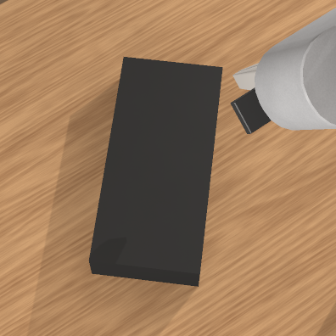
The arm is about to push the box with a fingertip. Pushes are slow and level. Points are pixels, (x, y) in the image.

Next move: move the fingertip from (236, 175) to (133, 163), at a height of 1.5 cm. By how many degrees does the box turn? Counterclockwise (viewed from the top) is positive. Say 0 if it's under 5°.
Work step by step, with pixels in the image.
In the image, it goes mostly left.
The center of mass is at (159, 167).
The push's line passes through the center of mass.
Pushing left, through the center of mass, slides it with almost no turn.
Answer: 0
